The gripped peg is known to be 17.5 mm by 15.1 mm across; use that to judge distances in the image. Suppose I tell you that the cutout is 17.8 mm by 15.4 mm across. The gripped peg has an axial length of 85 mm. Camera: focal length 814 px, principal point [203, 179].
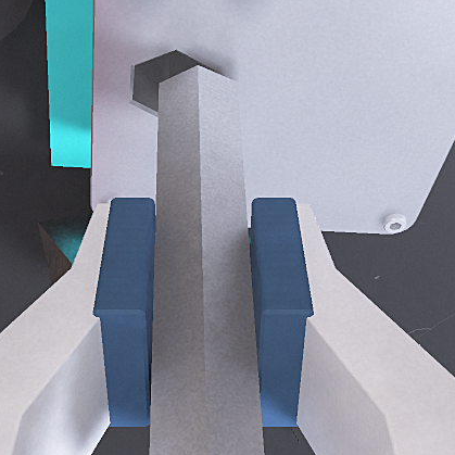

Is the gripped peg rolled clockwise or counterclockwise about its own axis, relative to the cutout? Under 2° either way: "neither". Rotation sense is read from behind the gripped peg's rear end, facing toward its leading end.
counterclockwise
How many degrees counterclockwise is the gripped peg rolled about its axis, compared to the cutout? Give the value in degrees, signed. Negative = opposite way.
7
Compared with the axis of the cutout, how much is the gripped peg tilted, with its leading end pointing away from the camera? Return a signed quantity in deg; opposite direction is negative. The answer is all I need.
0
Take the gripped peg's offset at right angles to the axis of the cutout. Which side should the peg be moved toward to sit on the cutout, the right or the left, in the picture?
left
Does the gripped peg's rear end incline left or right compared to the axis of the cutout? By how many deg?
left, 1°
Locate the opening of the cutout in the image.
[172, 87]
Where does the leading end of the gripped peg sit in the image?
[198, 99]
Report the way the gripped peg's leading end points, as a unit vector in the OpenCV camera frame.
[-0.02, -0.74, 0.67]
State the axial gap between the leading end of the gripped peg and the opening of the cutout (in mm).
3.1 mm
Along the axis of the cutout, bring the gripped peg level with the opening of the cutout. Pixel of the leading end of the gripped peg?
[197, 89]
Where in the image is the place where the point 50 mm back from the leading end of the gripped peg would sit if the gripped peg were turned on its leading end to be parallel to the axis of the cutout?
[206, 316]
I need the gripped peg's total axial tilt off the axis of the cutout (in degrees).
1°
